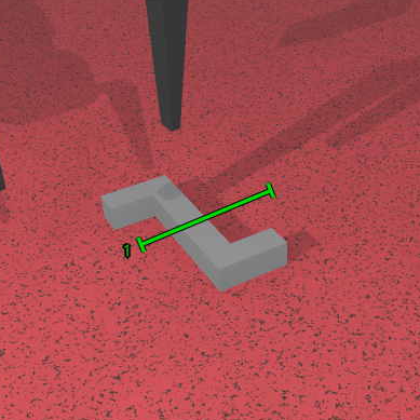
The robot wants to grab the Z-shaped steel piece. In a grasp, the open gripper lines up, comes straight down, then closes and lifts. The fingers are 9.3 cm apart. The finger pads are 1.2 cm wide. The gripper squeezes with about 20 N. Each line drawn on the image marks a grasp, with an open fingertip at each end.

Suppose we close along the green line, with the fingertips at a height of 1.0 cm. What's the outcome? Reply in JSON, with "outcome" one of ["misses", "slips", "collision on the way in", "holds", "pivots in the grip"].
{"outcome": "holds"}
